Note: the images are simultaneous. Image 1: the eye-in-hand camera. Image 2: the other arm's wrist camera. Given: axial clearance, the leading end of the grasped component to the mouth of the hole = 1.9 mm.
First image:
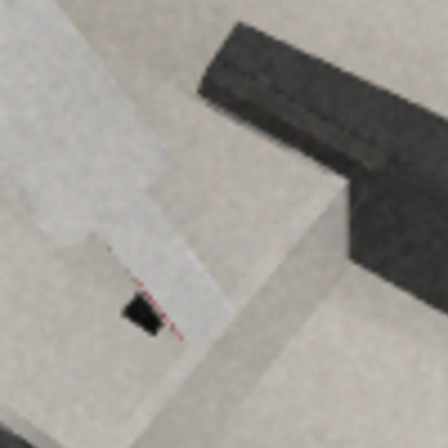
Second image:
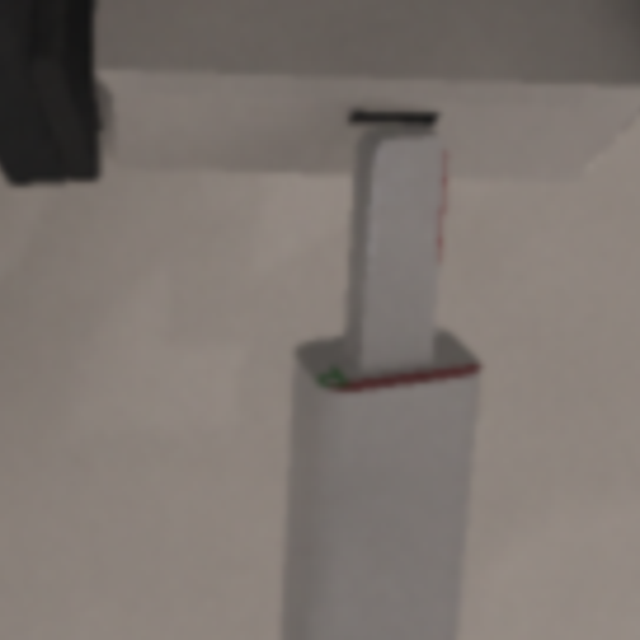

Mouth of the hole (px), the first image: (157, 300)
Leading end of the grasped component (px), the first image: (206, 323)
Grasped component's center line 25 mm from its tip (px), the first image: (24, 87)
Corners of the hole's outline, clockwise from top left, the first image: (159, 265), (195, 287), (154, 337), (119, 313)
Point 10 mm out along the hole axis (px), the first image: (147, 239)
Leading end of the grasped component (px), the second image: (403, 131)
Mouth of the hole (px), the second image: (393, 118)
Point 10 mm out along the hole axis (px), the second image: (391, 285)
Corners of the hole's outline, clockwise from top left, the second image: (351, 110), (441, 113), (434, 125), (347, 123)
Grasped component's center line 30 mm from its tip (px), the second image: (372, 579)
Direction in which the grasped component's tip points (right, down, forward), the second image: [0.03, -0.91, -0.40]
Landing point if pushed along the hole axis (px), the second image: (403, 99)
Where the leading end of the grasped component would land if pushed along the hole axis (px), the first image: (207, 334)
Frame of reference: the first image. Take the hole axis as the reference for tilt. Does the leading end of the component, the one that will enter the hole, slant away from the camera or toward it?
toward
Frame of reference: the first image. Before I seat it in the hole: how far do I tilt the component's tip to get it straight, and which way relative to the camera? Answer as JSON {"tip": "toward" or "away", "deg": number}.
{"tip": "away", "deg": 24}
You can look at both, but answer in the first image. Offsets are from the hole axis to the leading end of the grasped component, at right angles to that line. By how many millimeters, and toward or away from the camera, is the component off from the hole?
3 mm toward the camera.
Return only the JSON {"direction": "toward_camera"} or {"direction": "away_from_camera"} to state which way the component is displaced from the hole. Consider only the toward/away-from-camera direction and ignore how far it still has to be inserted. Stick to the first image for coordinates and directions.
{"direction": "toward_camera"}
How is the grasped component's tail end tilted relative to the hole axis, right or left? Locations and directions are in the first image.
Left
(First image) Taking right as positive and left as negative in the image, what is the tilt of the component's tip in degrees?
25°
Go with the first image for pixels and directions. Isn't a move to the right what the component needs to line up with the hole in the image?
No
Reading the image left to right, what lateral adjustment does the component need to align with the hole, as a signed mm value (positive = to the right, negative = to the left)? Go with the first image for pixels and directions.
-3 mm
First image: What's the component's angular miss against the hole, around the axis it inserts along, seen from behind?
19 degrees clockwise
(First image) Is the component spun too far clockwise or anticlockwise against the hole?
clockwise
